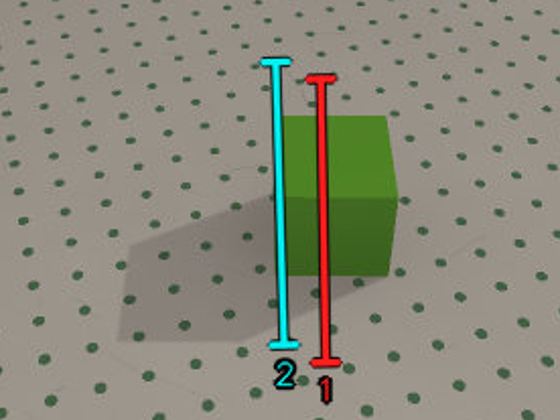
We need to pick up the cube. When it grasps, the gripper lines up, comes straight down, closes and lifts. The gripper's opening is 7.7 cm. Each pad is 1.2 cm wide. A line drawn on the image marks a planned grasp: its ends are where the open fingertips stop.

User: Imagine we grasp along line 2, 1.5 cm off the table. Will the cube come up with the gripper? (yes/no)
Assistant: yes
